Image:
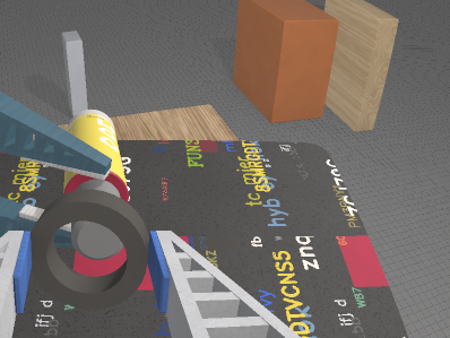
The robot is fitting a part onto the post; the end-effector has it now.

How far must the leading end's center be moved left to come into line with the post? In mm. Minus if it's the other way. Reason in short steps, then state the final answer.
Leading end at (91, 242), post at (99, 240)
Gap along the axis ≈ 9.0 mm
Pushed straight on, it lands at (91, 227)
Its miss has a component of 7.4 px left
Scale that way ≈ 3.21 px/mm
Offset = 7.4 / 3.21 = 2.3 mm
Answer: -2.3
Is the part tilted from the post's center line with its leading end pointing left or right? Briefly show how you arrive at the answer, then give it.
Leading end at (91, 242)
10 mm back along its center line: (85, 259)
If it were straight, that would be at (92, 261)
The difference has a component of 6.5 px left
At about 3.62 px/mm, that's 6.5 / 3.62 = 1.8 mm
Its rear end leans asin(1.8 / 10) = 10° that way, so its leading end points right
Answer: right
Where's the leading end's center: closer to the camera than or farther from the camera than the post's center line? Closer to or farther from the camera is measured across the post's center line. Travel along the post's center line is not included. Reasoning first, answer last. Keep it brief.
Leading end at (91, 242), post at (99, 240)
Gap along the axis ≈ 9.0 mm
Pushed straight on, it lands at (91, 227)
Its miss has a component of 12.7 px closer to the camera
Scale that way ≈ 2.77 px/mm
Offset = 12.7 / 2.77 = 4.6 mm
Answer: closer
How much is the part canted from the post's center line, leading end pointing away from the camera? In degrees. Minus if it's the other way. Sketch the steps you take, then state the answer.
Leading end at (91, 242)
10 mm back along its center line: (85, 259)
If it were straight, that would be at (92, 261)
The difference has a component of 2.7 px closer to the camera
At about 3.02 px/mm, that's 2.7 / 3.02 = 0.9 mm
Its rear end leans asin(0.9 / 10) = 5° that way, so its leading end points farther from the camera
Answer: 5
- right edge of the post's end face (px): (120, 238)
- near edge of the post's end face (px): (98, 221)
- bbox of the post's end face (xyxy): [77, 221, 120, 258]
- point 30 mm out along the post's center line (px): (103, 298)
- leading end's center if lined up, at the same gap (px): (100, 255)
